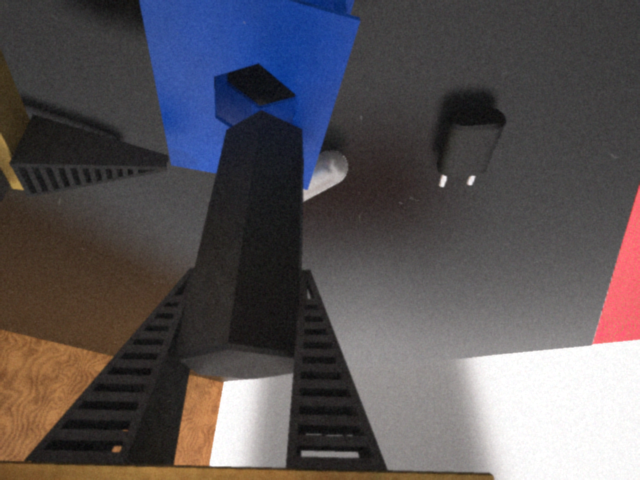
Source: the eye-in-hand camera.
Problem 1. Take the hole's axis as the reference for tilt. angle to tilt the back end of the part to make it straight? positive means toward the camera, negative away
-2°
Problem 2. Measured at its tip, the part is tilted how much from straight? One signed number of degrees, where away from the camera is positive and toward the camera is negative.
+2°
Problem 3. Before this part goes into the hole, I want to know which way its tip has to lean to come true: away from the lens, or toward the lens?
Toward the lens
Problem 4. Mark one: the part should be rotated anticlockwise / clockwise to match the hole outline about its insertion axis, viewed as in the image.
clockwise
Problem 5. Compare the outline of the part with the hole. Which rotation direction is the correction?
Clockwise
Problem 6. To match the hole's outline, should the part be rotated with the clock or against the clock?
with
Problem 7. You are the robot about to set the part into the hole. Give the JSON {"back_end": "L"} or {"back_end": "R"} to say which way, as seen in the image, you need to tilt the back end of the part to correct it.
{"back_end": "L"}
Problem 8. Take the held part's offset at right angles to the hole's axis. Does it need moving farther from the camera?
No.
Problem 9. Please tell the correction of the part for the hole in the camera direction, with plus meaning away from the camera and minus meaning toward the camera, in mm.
-11.9 mm
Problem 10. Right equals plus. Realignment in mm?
-8.3 mm
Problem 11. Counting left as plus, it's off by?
-8.3 mm
